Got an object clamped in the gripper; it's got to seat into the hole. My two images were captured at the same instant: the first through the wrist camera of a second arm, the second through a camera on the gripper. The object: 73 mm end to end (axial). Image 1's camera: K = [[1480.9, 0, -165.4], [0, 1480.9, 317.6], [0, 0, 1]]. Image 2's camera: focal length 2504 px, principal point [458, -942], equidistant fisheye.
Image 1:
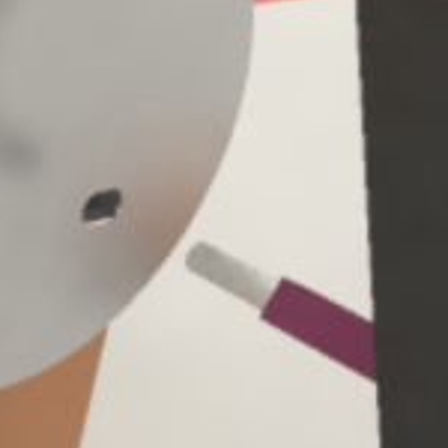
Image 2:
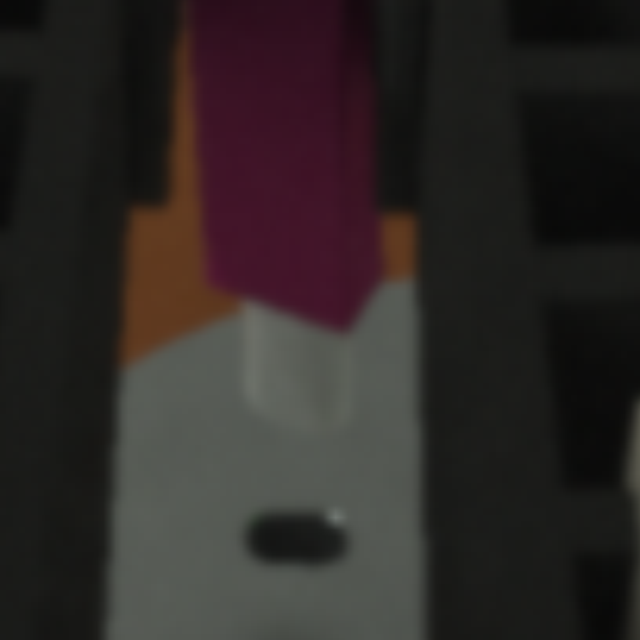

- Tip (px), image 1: [200, 257]
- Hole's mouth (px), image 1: [102, 206]
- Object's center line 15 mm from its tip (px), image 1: [307, 315]
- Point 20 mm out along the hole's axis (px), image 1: [227, 277]
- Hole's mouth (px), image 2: [297, 538]
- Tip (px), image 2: [300, 405]
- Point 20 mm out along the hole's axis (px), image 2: [303, 358]
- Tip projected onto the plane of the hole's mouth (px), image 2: [296, 544]
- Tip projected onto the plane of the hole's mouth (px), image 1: [104, 203]

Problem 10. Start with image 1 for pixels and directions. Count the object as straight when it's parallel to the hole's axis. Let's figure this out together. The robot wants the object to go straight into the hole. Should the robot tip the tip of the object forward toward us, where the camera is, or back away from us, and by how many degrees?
Back away from us, 2.4 degrees.

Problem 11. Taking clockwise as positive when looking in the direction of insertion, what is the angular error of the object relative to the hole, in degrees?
26.0°

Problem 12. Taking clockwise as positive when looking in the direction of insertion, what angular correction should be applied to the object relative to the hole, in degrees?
-26.0°
